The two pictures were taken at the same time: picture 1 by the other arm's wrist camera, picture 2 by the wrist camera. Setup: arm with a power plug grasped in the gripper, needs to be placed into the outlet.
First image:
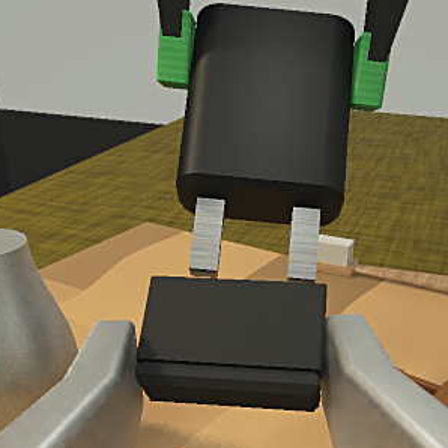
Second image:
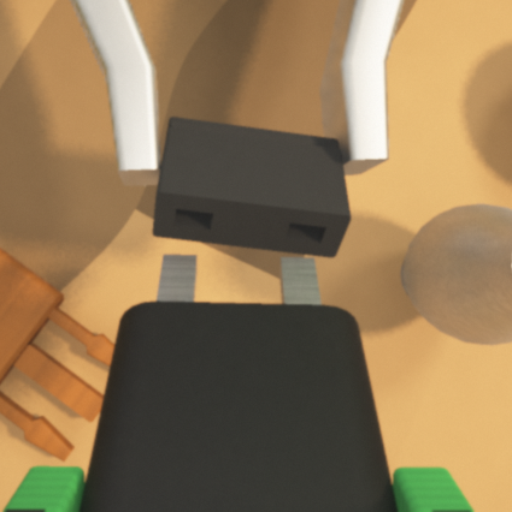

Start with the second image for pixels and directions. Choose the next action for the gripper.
Swing the power plug's tail end 9.3° away from the camera, pivoting on its leading end. Turn it 7.2° clockwise, as seen from its tail end. Shift the power plug 2.0 mm right and 3.2 mm towards the camera. Then slide it straight in.

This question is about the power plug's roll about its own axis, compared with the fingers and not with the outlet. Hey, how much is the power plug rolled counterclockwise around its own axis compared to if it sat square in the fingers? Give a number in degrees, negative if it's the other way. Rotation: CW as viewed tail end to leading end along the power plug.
-1.8
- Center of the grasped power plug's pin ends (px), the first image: [251, 279]
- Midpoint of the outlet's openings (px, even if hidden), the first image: [240, 294]
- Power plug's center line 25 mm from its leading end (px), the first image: [261, 178]
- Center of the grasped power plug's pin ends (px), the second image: [238, 262]
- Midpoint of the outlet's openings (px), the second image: [249, 226]
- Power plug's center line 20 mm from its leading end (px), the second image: [238, 346]
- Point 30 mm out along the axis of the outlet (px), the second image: [248, 370]
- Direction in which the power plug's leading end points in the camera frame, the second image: [0.00, -0.54, 0.84]
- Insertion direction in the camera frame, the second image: [0.03, -0.67, 0.75]
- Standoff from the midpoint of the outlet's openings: 6.1 mm
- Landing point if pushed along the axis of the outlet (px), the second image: [239, 237]
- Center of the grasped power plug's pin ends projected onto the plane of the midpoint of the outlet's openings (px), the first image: [248, 303]
